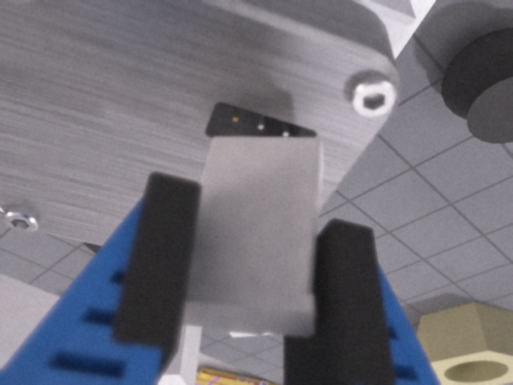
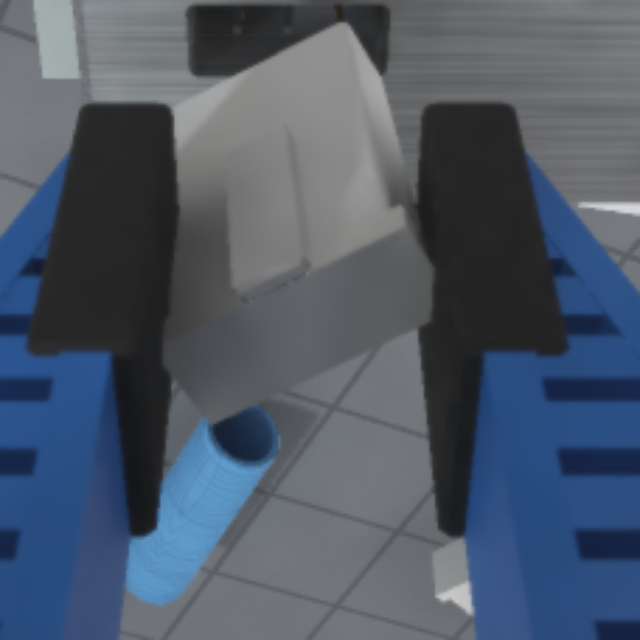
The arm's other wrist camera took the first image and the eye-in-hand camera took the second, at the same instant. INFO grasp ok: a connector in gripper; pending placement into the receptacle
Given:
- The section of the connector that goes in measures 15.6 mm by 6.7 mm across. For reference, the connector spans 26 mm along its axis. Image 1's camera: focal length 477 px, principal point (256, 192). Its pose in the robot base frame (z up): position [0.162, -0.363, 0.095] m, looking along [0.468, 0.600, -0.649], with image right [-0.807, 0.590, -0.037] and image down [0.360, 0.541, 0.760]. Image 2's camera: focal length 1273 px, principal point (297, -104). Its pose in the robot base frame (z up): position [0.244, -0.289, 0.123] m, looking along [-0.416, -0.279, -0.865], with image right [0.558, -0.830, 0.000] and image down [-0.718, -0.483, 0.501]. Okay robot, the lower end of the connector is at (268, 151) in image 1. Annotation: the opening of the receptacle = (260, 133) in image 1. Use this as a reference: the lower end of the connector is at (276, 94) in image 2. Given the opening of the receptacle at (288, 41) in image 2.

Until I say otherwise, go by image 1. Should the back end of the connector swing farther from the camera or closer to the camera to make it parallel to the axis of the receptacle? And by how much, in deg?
closer, 4.2°
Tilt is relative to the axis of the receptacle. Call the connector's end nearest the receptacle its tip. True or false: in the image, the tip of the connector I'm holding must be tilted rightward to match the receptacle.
False
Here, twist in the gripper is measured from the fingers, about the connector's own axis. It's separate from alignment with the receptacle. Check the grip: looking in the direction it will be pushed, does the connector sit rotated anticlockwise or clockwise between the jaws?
It sits rotated anticlockwise between the jaws.
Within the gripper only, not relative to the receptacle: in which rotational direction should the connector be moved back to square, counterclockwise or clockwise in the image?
Clockwise
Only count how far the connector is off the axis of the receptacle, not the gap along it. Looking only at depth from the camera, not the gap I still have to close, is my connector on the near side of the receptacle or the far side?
It's on the near side.
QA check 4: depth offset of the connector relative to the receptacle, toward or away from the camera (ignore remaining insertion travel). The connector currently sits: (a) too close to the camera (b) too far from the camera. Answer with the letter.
a
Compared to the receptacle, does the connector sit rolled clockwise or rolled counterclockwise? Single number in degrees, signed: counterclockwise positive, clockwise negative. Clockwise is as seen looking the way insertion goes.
+28.0
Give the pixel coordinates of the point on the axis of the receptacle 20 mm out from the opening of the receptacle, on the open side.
(255, 241)
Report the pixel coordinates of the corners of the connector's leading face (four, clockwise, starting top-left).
(212, 135), (322, 136), (323, 167), (221, 165)
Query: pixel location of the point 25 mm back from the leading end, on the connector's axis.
(238, 314)
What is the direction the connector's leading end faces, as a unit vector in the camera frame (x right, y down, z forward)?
[0.15, -0.80, 0.59]
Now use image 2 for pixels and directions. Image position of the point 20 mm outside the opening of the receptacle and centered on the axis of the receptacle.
(286, 220)
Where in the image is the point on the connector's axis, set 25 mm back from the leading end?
(305, 322)
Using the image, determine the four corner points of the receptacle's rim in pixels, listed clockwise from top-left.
(185, 3), (390, 3), (387, 77), (189, 77)
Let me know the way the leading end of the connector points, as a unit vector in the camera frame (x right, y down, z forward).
[-0.08, -0.40, 0.91]
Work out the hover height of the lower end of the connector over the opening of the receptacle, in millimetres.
5.0 mm
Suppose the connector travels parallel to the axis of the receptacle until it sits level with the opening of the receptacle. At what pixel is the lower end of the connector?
(277, 55)
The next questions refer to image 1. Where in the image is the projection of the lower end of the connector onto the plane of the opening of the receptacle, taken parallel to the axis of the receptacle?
(269, 128)
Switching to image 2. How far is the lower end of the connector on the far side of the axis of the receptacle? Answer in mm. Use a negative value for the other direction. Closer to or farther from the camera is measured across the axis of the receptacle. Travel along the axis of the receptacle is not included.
+1.5
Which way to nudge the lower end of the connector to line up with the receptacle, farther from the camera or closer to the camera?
closer
